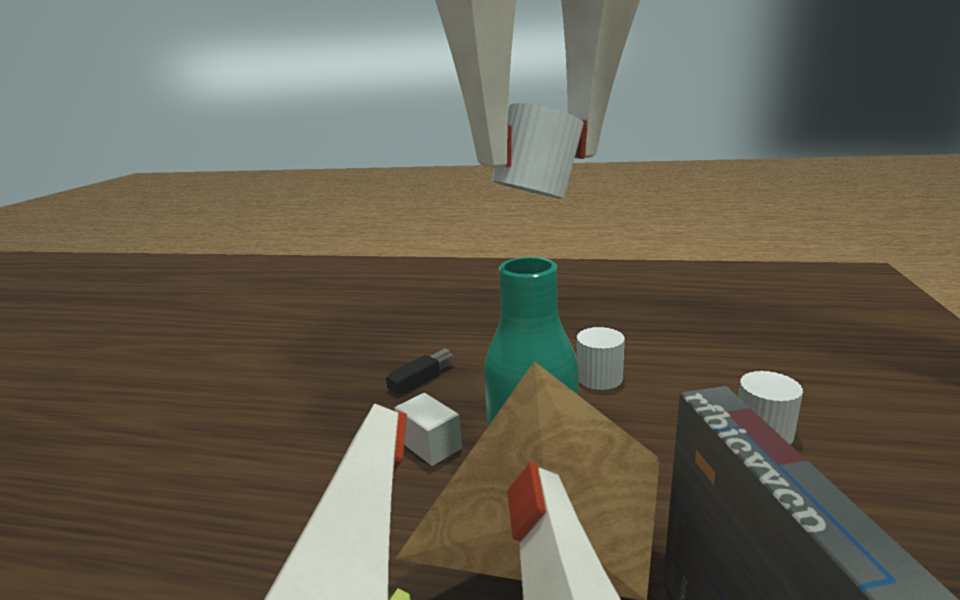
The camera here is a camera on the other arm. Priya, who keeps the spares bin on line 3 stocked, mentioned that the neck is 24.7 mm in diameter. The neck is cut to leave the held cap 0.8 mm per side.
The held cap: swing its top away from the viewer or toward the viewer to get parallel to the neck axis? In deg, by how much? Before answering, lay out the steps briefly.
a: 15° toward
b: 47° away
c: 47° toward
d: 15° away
If it were straight, the held cap would be seen about 78° from end-on
It's seen about 93° from end-on
Its top leans 93 - 78 = 15° away from the viewer, so its leading end points toward the viewer
Answer: a

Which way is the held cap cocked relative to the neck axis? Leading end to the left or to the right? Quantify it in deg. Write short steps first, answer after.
Leading end at (527, 189)
20 mm back along its center line: (540, 139)
If it were straight, that would be at (526, 138)
The difference has a component of 14.1 px to the right
At about 2.56 px/mm, that's 14.1 / 2.56 = 5.5 mm
Its top leans asin(5.5 / 20) = 16° that way, so its leading end points to the left
Answer: Left, 16°

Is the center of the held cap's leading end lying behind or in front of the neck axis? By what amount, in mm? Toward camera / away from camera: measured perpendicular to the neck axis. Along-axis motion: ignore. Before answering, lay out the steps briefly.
Leading end at (527, 189), neck at (527, 265)
Gap along the axis ≈ 32.7 mm
Pushed straight on, it lands at (529, 266)
Its miss has a component of 0.7 px toward the viewer
Scale that way ≈ 0.79 px/mm
Offset = 0.7 / 0.79 = 0.9 mm
Answer: In front, 0.9 mm
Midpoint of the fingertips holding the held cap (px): (538, 161)
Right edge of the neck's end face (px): (555, 265)
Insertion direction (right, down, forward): [0.06, 0.92, 0.39]
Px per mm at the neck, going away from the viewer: 0.8
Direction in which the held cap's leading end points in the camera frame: [-0.24, 0.96, 0.16]
